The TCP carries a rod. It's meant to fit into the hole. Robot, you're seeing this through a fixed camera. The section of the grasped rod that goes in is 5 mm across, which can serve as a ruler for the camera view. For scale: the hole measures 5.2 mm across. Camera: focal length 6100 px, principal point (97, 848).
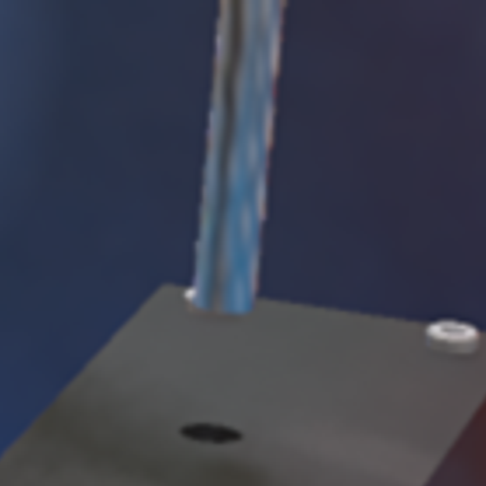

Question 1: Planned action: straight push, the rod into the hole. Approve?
Yes. It's lined up and straight, so guide it straight in.
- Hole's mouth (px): (210, 433)
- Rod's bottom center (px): (223, 304)
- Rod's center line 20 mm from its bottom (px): (246, 61)
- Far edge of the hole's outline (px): (211, 424)
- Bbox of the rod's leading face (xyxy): [192, 295, 254, 313]
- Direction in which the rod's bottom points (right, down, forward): [-0.08, 0.93, 0.36]
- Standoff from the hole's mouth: 11 mm
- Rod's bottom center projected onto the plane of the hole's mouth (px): (211, 433)
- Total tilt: 0°
